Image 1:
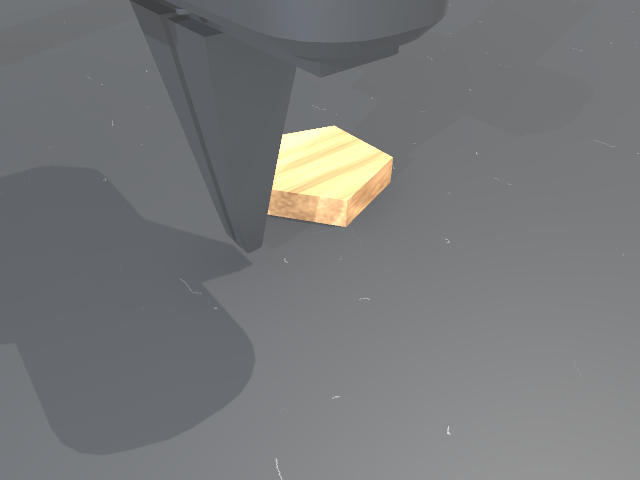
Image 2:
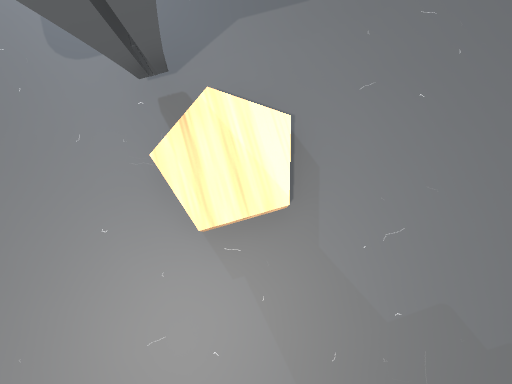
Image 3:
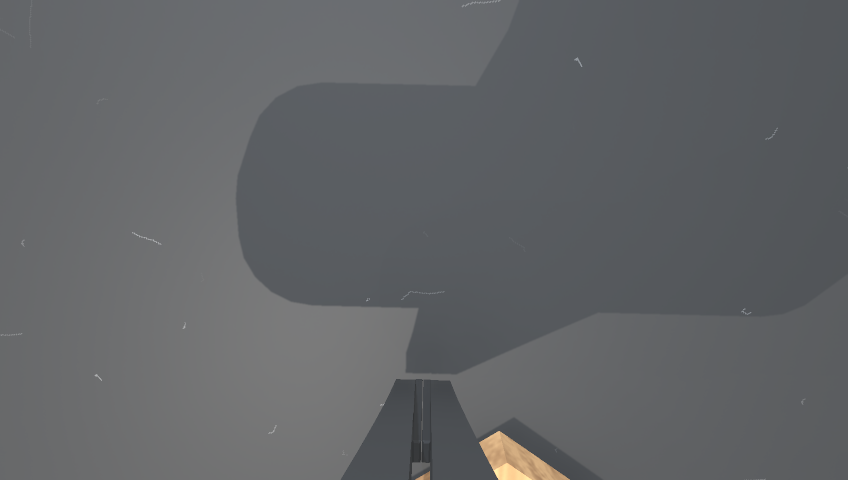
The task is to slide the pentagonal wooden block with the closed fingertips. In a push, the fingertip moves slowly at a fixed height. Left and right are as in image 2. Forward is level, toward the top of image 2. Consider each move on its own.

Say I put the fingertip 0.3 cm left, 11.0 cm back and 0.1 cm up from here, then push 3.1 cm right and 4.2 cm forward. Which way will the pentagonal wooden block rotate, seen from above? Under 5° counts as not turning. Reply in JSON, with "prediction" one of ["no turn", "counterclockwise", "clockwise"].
{"prediction": "no turn"}

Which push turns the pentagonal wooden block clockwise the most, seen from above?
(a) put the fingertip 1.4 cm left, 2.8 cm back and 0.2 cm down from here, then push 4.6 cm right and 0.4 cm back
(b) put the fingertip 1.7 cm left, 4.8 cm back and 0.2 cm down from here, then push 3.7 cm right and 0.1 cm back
(a)

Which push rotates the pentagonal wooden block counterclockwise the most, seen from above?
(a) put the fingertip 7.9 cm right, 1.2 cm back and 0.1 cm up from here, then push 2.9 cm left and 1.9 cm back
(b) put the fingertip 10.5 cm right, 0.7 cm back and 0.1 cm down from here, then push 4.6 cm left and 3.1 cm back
(a)

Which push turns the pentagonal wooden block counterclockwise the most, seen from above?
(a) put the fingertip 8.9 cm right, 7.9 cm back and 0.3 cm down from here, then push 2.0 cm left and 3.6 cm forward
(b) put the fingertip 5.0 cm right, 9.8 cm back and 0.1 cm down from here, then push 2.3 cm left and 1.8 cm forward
(a)

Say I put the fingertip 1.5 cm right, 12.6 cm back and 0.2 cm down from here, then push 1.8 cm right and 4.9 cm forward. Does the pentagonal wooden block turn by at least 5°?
No.

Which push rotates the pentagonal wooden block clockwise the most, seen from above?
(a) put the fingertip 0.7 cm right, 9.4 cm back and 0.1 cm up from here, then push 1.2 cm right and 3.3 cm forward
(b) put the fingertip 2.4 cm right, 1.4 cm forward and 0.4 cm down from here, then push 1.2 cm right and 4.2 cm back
(a)

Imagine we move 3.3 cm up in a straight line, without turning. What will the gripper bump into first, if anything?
Nothing
